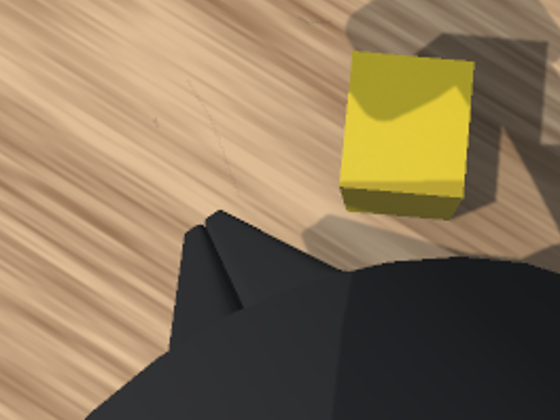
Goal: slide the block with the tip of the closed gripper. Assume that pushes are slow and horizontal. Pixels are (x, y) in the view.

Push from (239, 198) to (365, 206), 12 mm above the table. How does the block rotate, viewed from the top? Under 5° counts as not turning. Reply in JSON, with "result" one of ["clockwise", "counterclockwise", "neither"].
{"result": "counterclockwise"}
